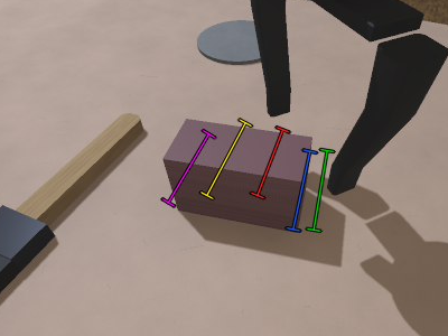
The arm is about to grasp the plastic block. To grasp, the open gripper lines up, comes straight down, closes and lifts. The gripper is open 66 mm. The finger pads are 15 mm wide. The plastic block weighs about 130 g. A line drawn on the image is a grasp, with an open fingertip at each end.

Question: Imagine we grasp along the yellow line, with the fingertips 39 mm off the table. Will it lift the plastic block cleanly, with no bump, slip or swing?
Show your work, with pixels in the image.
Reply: Open fingertips: (206, 195) and (245, 122)
Way in: clear.
The fingers overlap it by 10 mm from their tips.
Width at the pads: 37 mm
Once gripped, the pads press on it head-on.
Weight: about 130 g
Center of mass: (241, 175), 9 mm horizontally from the middle of where it's gripped
The pads can hold that.
Answer: Yes.
